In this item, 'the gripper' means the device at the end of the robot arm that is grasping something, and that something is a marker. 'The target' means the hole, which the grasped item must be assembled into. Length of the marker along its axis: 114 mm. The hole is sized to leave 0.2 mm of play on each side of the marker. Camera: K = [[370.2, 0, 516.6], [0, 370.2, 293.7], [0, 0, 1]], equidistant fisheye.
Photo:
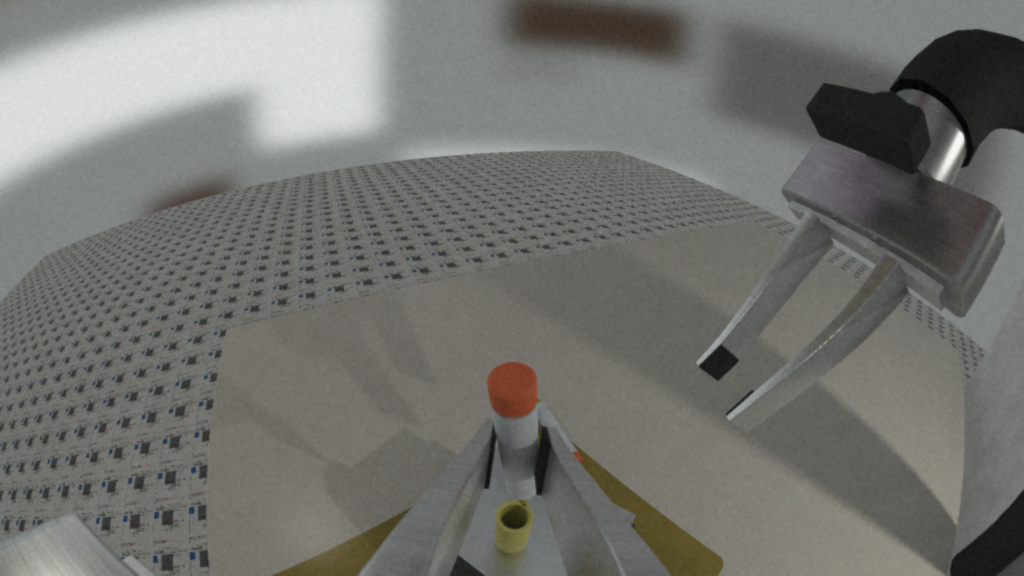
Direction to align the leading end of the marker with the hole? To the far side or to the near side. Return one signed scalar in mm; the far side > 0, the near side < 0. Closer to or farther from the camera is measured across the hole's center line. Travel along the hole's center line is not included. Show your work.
Bottom at (524, 505), hole at (514, 515)
Gap along the axis ≈ 8.7 mm
Pushed straight in, it lands at (523, 511)
Its miss has a component of 5.8 px to the far side
Scale that way ≈ 1.52 px/mm
Offset = 5.8 / 1.52 = 3.8 mm
So: -3.8
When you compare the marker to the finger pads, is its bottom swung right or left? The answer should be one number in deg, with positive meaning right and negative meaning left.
9
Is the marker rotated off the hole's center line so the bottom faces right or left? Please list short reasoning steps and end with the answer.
Bottom at (524, 505)
50 mm back along its center line: (520, 467)
If it were straight, that would be at (532, 459)
The difference has a component of 10.9 px left
At about 2.24 px/mm, that's 10.9 / 2.24 = 4.9 mm
Its tail end leans asin(4.9 / 50) = 6° that way, so its bottom points right
So: Right
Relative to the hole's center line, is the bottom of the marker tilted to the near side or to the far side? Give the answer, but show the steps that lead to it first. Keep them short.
If it were straight, the marker would be seen about 25° from end-on
It's seen about 20° from end-on
Its tail end leans 25 - 20 = 5° to the near side, so its bottom points to the far side
So: Far side
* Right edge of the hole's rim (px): (528, 517)
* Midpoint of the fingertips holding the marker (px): (516, 447)
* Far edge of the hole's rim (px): (516, 503)
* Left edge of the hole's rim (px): (500, 513)
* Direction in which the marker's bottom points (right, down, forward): [0.05, 0.79, 0.60]
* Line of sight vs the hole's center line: 24°
